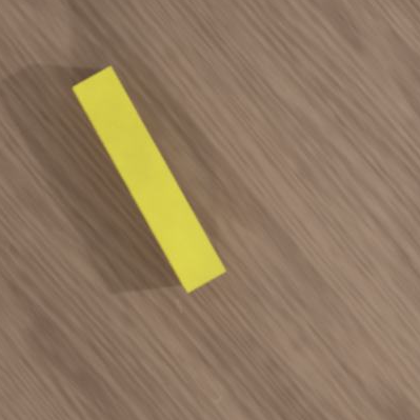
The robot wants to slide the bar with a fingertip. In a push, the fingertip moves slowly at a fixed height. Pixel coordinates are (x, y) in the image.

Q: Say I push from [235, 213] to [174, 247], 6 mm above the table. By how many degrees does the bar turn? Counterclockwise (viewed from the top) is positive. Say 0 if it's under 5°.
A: -21
